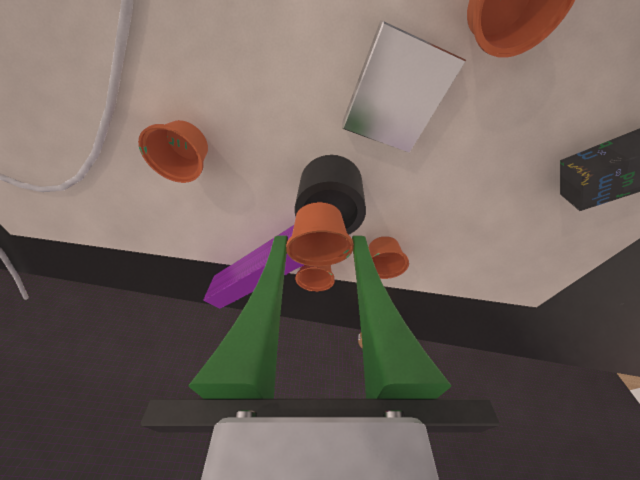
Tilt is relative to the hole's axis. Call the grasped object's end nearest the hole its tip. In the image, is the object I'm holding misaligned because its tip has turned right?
No

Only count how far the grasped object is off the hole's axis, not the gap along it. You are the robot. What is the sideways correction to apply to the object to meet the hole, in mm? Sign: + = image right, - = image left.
+5.6 mm

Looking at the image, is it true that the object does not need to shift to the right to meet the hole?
No

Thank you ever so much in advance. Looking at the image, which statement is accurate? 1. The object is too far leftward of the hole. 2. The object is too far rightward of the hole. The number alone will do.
1

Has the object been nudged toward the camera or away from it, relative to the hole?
Toward it

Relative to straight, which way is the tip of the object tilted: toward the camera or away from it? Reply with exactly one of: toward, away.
toward

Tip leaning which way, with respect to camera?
Toward the camera.

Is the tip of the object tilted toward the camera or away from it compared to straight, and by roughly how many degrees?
Toward the camera, 11°
